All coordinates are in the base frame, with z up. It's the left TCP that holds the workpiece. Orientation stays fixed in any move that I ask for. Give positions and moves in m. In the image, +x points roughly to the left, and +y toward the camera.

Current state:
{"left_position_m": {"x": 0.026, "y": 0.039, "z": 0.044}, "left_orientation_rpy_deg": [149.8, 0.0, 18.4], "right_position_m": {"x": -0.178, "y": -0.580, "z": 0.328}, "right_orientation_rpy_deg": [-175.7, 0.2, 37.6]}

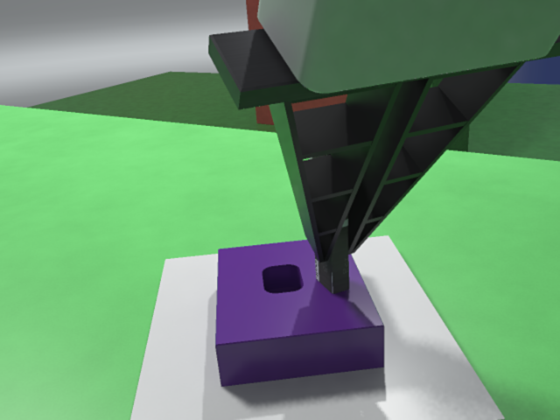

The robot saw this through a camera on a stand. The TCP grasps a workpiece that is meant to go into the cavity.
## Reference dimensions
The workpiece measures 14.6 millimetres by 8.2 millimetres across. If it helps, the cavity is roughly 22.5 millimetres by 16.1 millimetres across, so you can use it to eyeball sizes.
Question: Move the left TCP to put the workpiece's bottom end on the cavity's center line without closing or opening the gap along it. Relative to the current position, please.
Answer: {"x": 0.019, "y": -0.009, "z": 0.000}

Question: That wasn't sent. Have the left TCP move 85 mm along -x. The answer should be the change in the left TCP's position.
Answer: {"x": -0.085, "y": 0.000, "z": 0.000}
